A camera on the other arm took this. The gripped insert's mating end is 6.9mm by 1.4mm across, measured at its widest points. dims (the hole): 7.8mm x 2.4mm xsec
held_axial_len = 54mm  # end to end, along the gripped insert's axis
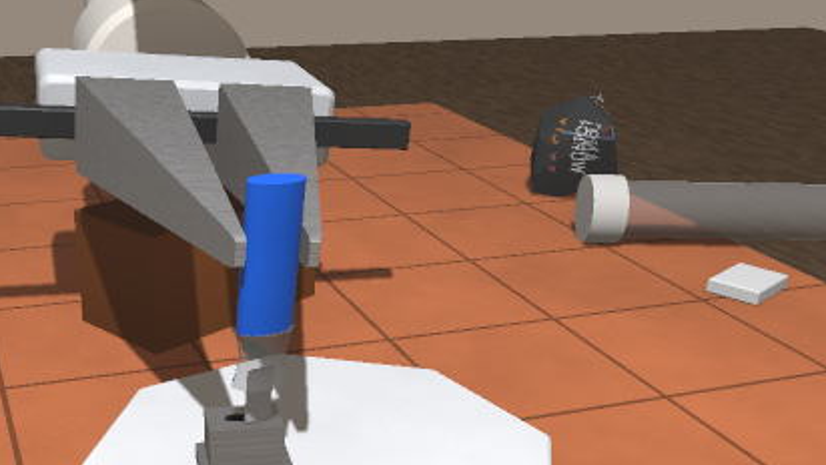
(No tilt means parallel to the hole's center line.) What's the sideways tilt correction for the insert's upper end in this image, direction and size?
Left, 4°
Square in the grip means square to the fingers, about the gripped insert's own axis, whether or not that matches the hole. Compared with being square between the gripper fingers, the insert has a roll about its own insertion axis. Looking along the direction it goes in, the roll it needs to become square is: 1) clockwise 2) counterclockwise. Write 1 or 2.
1
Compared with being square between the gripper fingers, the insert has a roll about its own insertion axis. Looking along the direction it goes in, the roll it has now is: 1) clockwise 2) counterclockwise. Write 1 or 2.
2
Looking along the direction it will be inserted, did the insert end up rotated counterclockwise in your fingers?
Yes
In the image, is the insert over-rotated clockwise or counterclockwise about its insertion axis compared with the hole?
counterclockwise
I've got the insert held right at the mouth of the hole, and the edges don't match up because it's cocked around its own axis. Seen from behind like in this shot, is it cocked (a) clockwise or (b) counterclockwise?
b
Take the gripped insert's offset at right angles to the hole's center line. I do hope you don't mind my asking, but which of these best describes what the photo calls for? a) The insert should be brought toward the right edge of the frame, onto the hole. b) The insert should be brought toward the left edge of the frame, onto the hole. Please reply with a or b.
b
